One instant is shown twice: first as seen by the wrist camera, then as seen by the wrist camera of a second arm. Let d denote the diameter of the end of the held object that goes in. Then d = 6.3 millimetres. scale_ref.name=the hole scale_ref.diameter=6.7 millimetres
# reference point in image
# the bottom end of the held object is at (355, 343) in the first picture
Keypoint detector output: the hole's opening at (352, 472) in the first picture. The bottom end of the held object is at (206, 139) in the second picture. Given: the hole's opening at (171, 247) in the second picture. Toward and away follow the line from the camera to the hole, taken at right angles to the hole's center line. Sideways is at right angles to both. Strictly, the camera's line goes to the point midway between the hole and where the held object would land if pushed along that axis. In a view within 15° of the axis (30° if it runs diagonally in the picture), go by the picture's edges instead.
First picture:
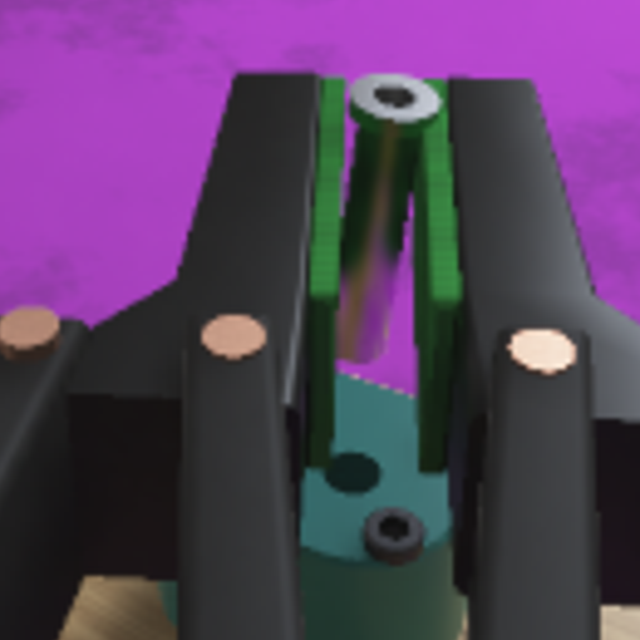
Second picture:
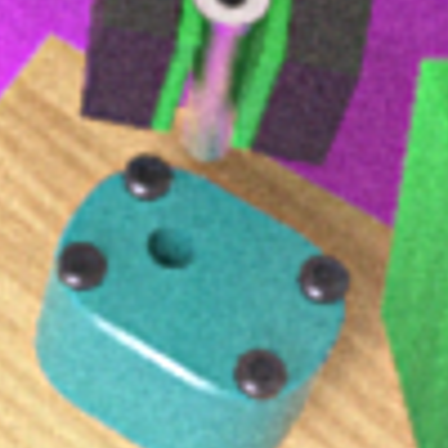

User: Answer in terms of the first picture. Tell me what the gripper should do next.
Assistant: Tilt the held object's back end 5° left, pivoting on its tip. Shift the held object 3.1 mm away from the camera. Then guide it straight in.
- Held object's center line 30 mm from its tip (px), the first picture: (394, 97)
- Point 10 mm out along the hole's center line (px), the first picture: (354, 407)
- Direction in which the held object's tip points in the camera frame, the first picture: [-0.08, 0.86, 0.51]
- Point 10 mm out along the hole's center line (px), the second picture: (185, 208)
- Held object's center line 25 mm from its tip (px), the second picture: (227, 21)
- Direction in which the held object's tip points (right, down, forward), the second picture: [0.07, 0.57, 0.82]
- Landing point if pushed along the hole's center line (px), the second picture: (176, 228)
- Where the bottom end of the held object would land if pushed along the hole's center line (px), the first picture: (349, 492)
